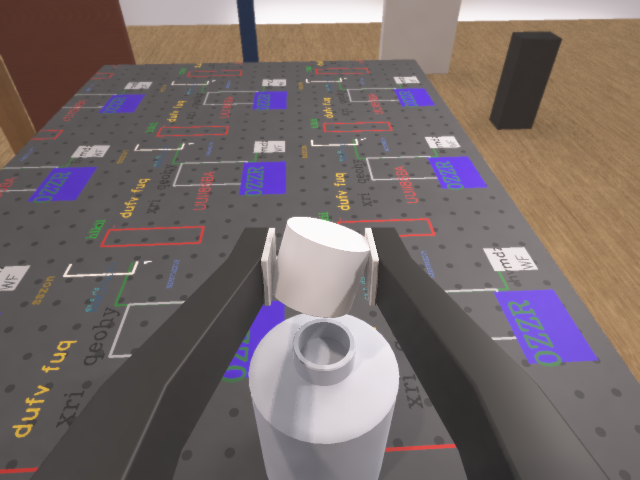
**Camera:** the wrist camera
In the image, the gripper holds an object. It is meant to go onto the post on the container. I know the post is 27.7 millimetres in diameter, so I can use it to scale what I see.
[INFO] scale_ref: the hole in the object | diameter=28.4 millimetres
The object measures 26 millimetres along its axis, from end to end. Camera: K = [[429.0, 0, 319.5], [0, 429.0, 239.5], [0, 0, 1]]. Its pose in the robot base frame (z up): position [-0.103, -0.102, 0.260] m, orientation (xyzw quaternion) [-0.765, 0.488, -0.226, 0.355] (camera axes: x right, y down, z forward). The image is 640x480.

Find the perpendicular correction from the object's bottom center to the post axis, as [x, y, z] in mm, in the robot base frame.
[4.2, -4.1, 0.0]
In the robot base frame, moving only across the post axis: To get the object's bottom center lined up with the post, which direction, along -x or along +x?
+x
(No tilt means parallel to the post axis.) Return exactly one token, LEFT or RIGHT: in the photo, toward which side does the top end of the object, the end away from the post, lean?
RIGHT
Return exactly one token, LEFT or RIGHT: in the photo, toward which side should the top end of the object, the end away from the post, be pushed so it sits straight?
LEFT
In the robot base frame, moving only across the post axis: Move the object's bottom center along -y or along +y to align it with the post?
-y
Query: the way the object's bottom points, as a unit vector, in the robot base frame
[-0.45, 0.10, -0.89]
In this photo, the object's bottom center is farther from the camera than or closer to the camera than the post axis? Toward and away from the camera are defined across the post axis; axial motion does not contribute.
Closer
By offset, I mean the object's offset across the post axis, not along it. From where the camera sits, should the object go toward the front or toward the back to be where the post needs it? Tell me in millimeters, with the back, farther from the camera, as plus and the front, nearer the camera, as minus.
+2 mm
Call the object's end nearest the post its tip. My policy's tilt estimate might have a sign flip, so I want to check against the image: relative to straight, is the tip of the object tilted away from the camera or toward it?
The tip is tilted toward the camera.
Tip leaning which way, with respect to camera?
Toward the camera.
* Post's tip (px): (324, 342)
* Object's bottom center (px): (310, 295)
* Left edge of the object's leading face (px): (269, 285)
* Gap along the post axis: 32 mm
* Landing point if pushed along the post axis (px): (311, 346)
